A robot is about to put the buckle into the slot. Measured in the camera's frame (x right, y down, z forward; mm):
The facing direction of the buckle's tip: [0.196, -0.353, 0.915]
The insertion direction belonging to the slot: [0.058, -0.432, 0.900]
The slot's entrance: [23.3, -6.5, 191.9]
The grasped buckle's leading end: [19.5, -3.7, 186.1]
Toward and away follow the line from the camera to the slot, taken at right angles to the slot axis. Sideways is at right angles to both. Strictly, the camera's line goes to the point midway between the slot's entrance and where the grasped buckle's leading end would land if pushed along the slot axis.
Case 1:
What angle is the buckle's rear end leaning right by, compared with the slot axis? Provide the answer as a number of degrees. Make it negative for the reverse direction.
-7

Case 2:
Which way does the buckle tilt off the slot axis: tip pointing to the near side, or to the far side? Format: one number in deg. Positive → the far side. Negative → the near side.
6

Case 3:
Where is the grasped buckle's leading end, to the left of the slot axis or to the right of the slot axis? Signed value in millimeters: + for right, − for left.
-3.4

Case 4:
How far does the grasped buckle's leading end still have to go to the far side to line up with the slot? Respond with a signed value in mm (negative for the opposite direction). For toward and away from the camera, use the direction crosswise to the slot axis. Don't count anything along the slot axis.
0.5
